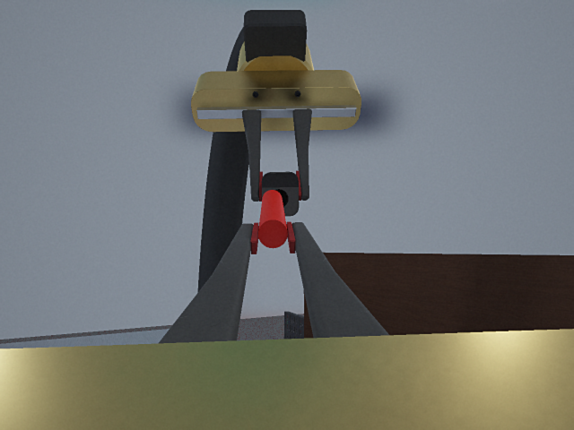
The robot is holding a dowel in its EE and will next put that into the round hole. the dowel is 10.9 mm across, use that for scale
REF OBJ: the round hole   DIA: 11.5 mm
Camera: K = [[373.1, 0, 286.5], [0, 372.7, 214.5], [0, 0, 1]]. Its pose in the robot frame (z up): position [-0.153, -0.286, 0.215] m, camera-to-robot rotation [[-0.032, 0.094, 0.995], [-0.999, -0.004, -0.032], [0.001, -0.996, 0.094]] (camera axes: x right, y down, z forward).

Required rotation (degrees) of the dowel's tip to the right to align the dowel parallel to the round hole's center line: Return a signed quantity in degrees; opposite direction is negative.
1

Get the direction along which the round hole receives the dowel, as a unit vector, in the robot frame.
[0.99, 0.00, 0.16]

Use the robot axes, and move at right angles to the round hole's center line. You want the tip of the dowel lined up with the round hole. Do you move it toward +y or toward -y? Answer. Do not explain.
-y

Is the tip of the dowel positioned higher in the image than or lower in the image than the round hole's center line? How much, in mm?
0 mm

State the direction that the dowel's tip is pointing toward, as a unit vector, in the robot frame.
[0.95, 0.01, 0.31]

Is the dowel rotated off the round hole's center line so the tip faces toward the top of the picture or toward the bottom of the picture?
Up

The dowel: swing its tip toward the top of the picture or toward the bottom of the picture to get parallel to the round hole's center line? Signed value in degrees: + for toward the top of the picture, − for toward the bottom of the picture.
-9

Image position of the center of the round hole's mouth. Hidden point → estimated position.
[278, 198]

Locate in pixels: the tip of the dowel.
[272, 199]

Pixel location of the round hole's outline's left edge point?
[269, 198]

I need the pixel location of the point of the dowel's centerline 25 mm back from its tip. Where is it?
[272, 209]

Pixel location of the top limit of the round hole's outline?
[278, 189]

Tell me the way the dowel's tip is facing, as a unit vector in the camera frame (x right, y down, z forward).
[-0.04, -0.22, 0.97]

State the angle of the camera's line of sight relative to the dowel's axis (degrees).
11

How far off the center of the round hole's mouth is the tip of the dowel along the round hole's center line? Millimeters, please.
Hard to tell when looking along the axis: roughly 4 to 27 mm. A look from the side would settle it.

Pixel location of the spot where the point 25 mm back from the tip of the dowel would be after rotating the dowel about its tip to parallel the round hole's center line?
[271, 201]

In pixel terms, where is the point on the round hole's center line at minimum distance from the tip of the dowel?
[279, 199]

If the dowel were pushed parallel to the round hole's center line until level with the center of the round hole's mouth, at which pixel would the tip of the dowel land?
[272, 198]

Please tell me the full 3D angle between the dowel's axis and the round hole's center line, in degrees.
9
